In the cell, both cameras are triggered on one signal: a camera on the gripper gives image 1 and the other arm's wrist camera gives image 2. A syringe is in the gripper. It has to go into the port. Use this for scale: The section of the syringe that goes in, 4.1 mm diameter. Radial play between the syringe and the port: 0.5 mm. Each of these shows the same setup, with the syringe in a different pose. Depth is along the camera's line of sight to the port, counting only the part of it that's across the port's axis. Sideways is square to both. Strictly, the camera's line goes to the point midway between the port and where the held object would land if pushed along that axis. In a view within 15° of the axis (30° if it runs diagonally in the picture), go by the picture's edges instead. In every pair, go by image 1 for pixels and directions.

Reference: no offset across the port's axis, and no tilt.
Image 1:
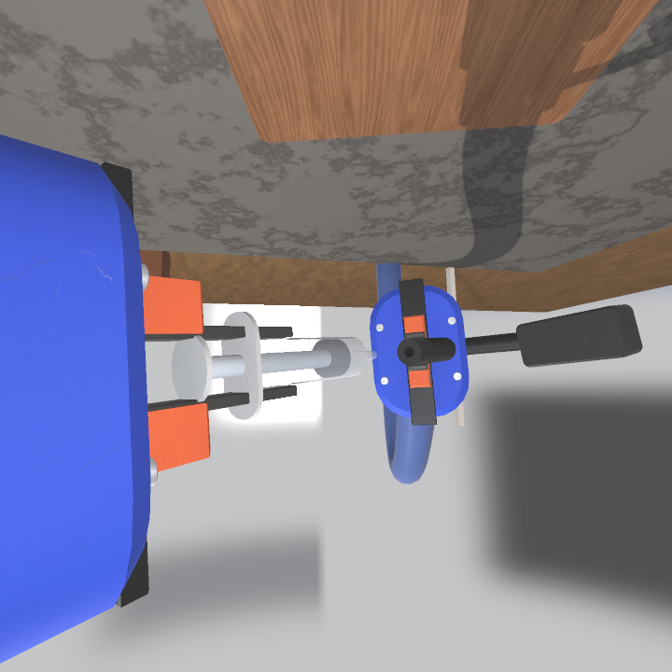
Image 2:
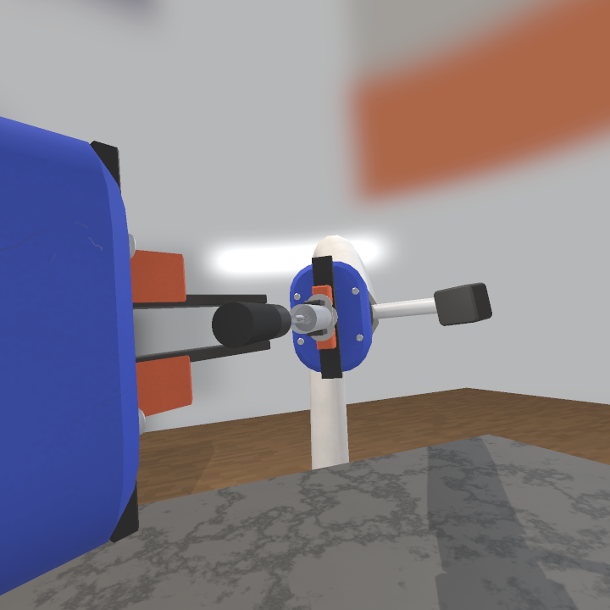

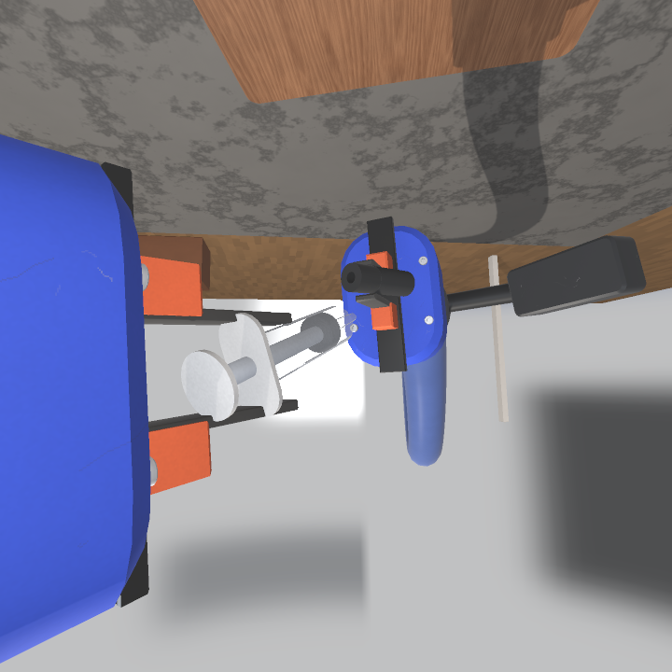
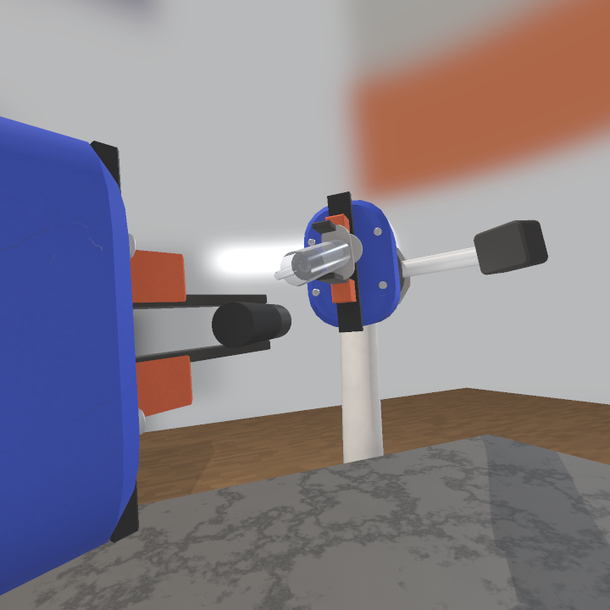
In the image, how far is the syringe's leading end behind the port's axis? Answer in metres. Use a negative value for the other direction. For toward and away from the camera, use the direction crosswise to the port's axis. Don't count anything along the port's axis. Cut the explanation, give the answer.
-0.005
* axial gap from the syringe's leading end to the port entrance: 0.002 m

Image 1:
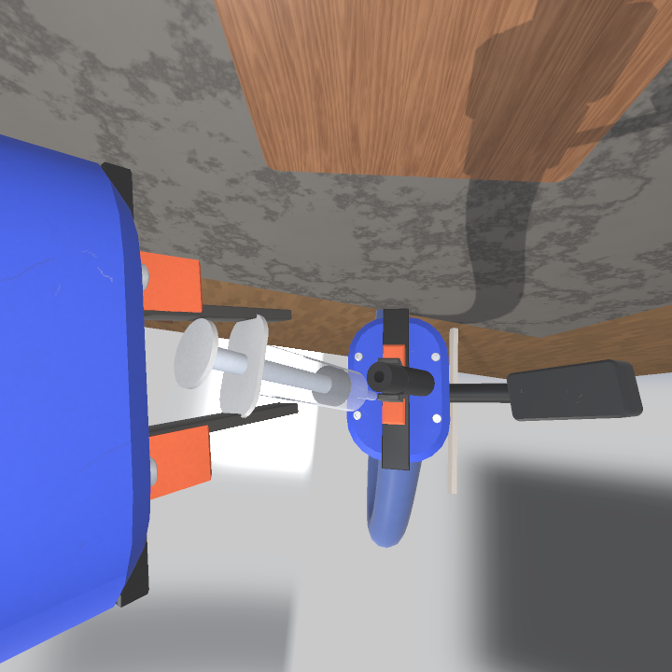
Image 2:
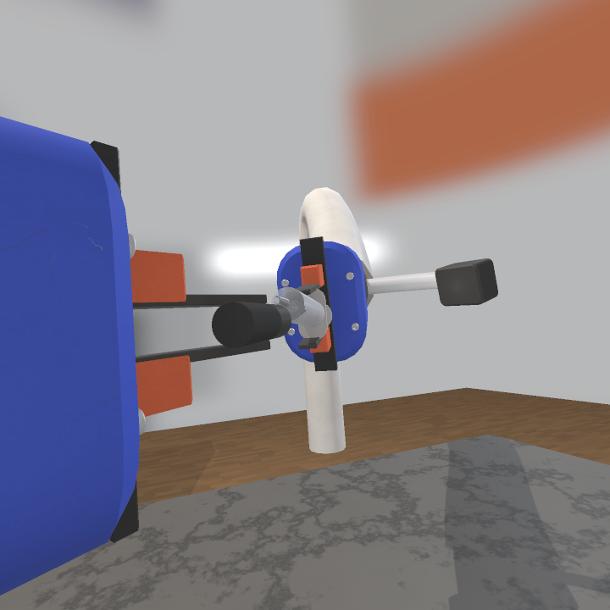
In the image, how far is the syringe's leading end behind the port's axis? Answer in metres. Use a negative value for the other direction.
-0.001
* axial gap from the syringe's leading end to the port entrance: 0.004 m

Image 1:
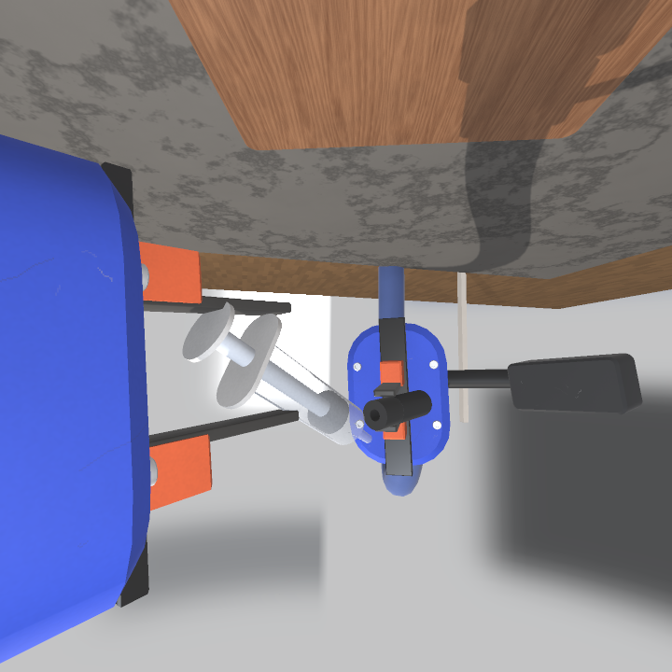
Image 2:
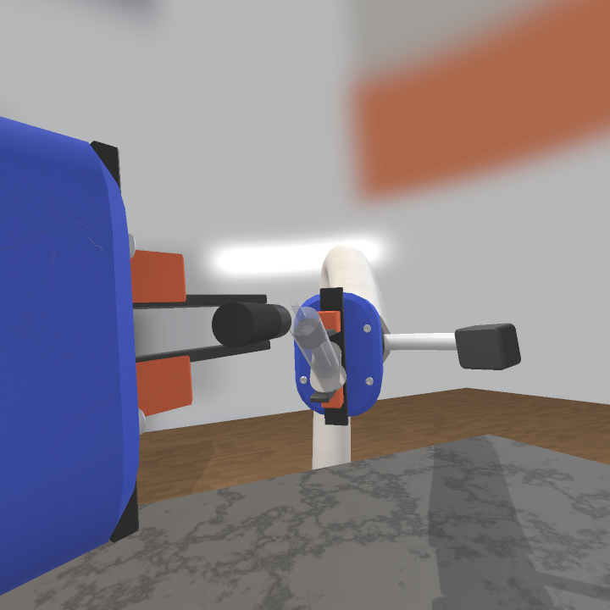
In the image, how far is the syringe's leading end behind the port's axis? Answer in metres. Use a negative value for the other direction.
-0.002
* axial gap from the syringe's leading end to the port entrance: 0.011 m
